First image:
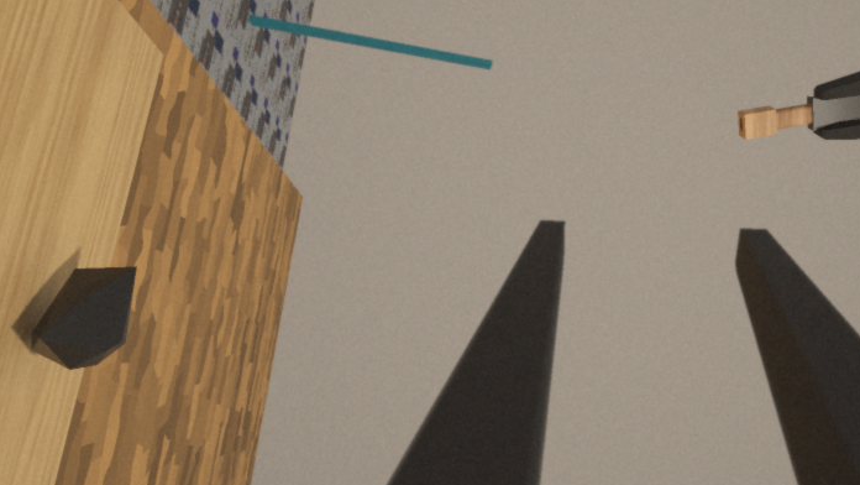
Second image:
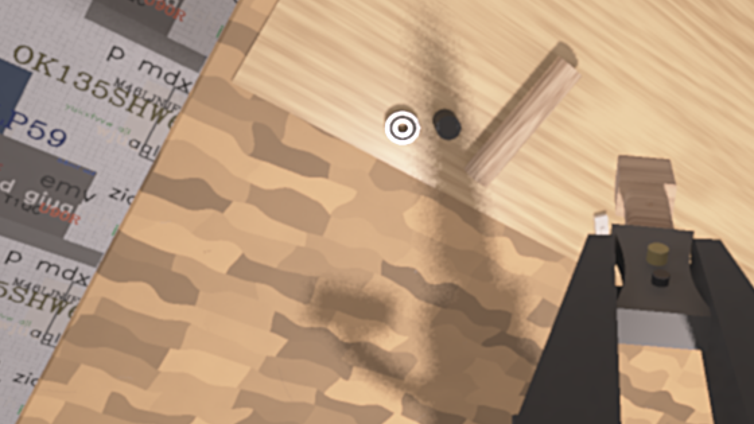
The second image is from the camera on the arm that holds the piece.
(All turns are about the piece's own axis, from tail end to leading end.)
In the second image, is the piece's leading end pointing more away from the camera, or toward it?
Away

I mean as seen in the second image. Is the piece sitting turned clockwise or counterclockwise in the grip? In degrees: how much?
Clockwise, 3.2°

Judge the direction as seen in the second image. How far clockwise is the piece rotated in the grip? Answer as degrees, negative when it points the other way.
3.2
